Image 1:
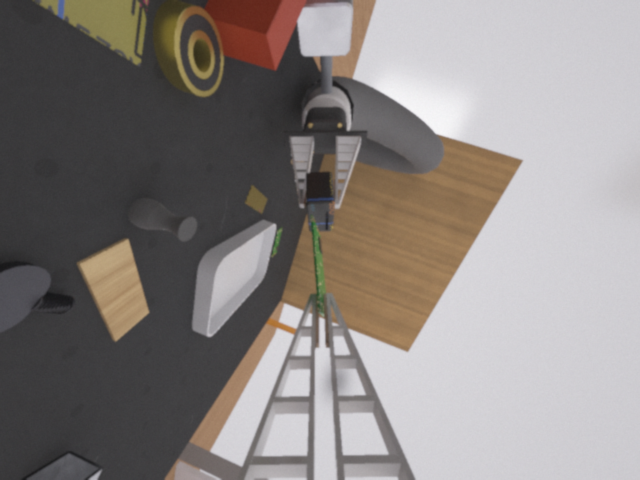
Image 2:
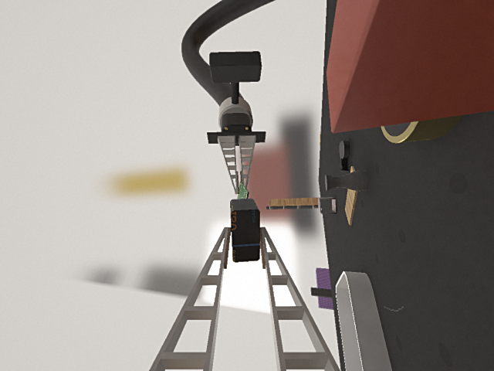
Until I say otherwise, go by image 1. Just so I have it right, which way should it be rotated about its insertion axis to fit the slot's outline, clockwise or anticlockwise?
Clockwise
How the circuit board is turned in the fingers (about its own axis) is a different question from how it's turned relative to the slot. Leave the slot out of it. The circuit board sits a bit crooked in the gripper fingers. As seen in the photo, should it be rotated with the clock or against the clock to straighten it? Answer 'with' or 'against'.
with
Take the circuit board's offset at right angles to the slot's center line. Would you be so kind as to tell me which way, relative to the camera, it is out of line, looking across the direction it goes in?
Toward the camera
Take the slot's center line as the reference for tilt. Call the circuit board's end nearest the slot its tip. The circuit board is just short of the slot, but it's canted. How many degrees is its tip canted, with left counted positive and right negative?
+2°
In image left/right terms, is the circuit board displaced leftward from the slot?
Yes
